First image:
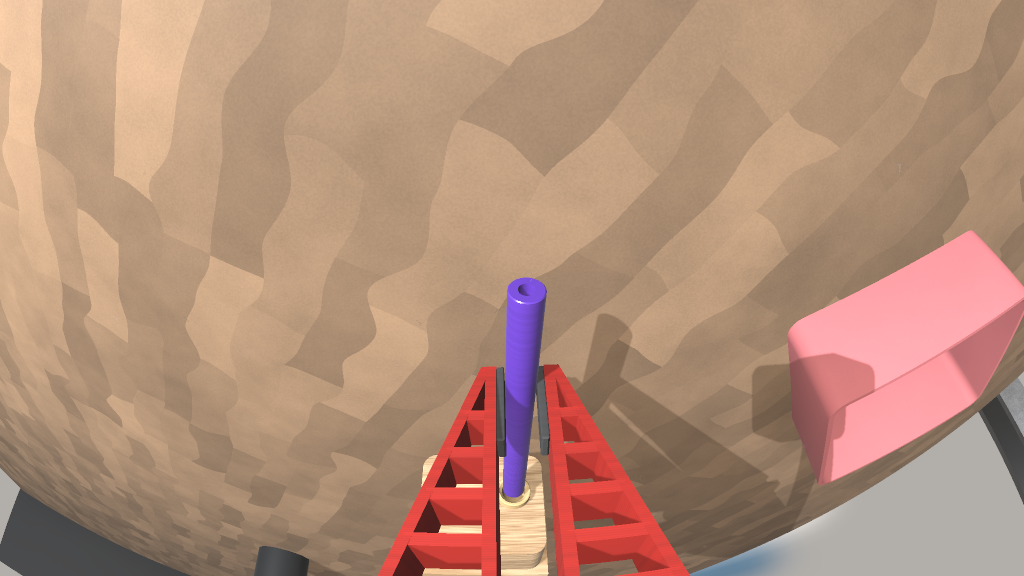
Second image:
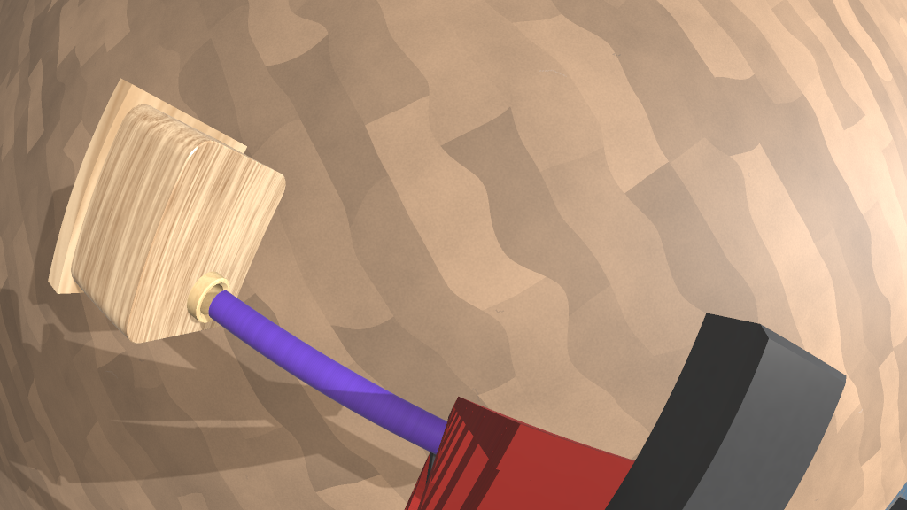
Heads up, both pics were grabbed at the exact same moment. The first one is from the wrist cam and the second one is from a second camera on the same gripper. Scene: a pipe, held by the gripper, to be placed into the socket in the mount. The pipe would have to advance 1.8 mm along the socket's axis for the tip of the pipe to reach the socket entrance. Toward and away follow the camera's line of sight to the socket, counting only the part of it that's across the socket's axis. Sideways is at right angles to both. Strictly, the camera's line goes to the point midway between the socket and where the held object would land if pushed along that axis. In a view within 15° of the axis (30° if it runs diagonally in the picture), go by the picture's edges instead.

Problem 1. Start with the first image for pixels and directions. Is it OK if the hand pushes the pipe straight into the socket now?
Yes. It's lined up and straight, so slide it straight in.

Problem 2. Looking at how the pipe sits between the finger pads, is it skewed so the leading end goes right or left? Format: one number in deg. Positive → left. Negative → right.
3
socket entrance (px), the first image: [513, 490]
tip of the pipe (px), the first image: [513, 487]
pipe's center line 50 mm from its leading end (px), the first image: [517, 433]
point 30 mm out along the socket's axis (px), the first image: [515, 461]
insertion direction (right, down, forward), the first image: [-0.04, 0.75, 0.66]
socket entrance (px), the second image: [214, 301]
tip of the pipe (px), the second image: [219, 304]
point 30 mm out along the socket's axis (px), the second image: [293, 355]
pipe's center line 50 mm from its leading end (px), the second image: [362, 396]
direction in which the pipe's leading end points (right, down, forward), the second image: [-0.89, -0.46, 0.05]
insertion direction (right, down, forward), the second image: [-0.89, -0.46, 0.05]
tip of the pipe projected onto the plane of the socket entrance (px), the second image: [215, 301]
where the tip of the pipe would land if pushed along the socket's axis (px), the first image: [513, 489]
